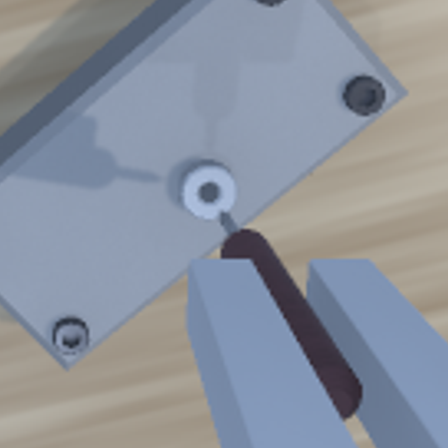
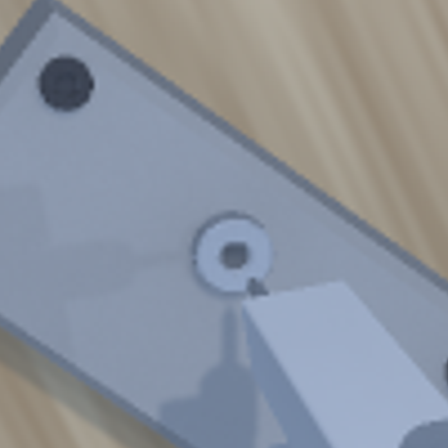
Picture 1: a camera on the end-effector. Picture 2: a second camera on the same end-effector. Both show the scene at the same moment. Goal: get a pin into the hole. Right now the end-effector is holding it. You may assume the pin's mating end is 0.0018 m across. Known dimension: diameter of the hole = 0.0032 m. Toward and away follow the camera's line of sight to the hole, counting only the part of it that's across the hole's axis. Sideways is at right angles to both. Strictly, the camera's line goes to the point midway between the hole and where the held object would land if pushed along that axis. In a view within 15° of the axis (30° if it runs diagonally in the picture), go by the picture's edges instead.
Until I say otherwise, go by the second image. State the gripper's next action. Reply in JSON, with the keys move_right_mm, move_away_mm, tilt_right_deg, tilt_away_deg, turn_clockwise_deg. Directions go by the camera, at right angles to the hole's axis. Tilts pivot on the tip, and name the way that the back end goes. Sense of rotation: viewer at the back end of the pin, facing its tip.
{"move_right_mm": -0.1, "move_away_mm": 0.1, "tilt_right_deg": 0, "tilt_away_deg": 0, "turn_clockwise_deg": 0}
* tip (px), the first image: (220, 210)
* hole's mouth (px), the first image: (209, 193)
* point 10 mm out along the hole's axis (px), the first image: (224, 219)
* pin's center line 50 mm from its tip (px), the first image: (333, 401)
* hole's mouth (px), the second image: (235, 257)
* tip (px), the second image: (249, 278)
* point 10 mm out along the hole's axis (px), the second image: (256, 291)
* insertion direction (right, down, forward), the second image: [0.01, -0.23, 0.97]
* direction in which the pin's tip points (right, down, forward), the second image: [0.01, -0.22, 0.98]
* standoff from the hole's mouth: 7 mm
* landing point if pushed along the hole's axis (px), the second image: (236, 256)
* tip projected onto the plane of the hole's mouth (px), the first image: (211, 194)
